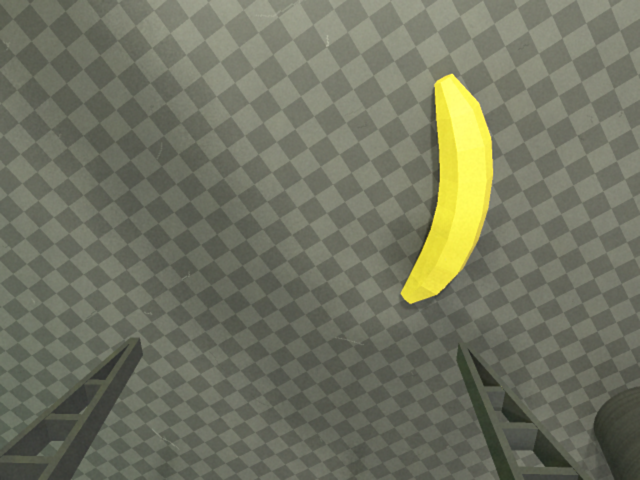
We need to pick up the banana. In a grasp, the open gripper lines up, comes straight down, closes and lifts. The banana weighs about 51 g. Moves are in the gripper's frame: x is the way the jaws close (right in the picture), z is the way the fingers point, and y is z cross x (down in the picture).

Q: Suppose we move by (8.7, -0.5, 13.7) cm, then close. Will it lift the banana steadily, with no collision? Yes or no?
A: Yes

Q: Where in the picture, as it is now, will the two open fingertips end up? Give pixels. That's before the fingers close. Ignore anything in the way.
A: (384, 194) and (558, 195)

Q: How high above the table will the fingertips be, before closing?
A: 1.0 cm

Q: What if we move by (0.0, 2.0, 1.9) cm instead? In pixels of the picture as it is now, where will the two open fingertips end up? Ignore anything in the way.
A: (169, 361) and (438, 366)

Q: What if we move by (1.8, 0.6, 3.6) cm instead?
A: (225, 302) and (480, 305)

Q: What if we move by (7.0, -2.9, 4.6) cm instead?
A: (366, 208) and (632, 210)

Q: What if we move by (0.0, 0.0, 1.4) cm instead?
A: (157, 320) and (447, 324)
